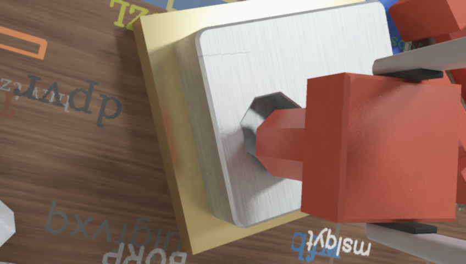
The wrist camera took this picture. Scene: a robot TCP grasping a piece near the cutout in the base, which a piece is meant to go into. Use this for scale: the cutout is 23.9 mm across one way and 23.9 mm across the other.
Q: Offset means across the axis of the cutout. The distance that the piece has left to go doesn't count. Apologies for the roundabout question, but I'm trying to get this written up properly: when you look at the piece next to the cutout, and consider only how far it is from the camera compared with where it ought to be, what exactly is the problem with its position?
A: It's too far from the camera
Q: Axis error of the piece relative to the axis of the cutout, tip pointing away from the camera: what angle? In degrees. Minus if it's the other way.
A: 2
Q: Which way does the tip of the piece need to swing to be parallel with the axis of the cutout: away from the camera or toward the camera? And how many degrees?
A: Toward, 2°
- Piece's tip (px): (285, 143)
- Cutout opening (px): (274, 129)
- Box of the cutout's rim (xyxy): [242, 93, 305, 164]
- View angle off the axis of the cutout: 28°
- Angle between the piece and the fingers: 4°
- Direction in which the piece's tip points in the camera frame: [-0.36, -0.01, 0.93]
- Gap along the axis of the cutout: 3.2 mm
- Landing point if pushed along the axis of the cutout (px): (281, 143)
